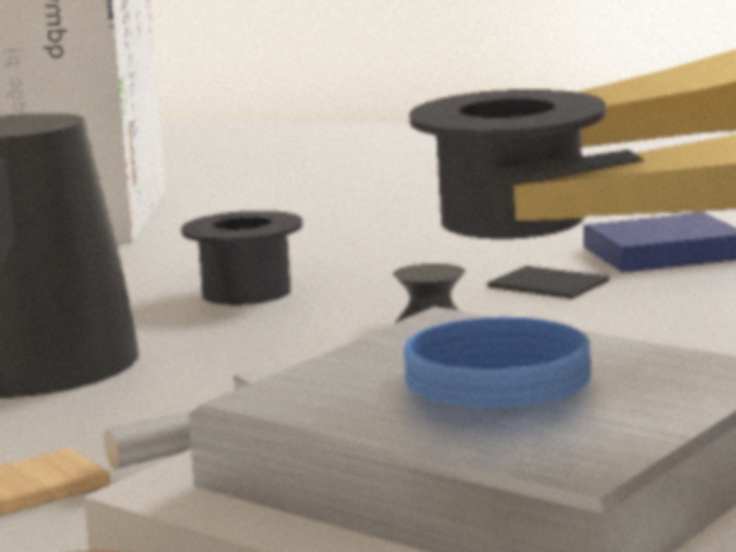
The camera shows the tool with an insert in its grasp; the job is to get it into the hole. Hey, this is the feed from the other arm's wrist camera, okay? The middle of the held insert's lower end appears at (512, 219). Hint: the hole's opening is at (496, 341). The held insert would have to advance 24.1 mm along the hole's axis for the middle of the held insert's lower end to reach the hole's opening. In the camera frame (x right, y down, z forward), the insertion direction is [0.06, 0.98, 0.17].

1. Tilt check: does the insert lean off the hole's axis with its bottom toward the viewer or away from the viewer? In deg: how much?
Away, 3 deg
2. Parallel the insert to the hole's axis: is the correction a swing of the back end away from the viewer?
Yes
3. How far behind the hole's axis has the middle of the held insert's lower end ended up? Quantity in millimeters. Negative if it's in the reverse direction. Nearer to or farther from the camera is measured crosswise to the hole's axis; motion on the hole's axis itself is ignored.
7
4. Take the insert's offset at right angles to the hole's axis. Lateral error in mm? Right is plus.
4 mm
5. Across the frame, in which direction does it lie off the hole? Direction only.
right
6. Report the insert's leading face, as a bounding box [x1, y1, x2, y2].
[440, 200, 584, 240]
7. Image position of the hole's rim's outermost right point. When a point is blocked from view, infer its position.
(582, 339)
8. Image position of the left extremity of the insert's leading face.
(440, 222)
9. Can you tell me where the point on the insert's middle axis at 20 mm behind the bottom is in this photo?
(507, 125)
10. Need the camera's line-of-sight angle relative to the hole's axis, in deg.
73 deg
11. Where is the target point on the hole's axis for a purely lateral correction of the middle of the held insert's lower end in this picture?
(491, 228)
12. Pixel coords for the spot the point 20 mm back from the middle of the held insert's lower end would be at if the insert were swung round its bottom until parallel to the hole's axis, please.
(508, 124)
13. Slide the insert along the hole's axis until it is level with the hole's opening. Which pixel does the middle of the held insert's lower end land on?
(516, 331)
